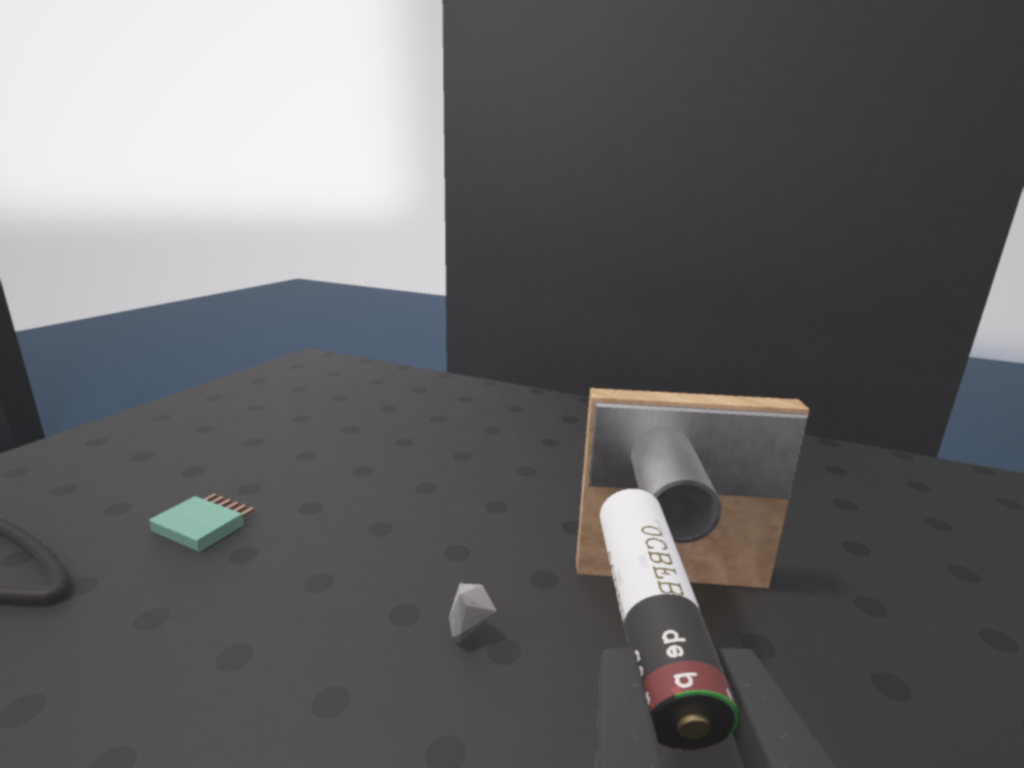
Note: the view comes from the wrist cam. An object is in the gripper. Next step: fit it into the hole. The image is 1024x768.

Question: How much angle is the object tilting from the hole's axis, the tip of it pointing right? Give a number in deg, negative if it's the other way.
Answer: -2
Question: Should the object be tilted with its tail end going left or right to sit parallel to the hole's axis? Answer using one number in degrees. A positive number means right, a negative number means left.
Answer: -2
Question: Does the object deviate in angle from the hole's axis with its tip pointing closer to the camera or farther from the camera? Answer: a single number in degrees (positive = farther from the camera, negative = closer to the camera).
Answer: -6
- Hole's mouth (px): (683, 512)
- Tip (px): (630, 513)
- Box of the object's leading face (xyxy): [600, 488, 660, 536]
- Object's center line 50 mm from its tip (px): (672, 657)
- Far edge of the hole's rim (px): (691, 538)
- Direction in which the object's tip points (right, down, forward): [0.00, -0.42, 0.91]
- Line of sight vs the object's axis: 40°
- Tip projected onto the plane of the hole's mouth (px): (629, 511)
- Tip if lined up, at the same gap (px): (684, 514)
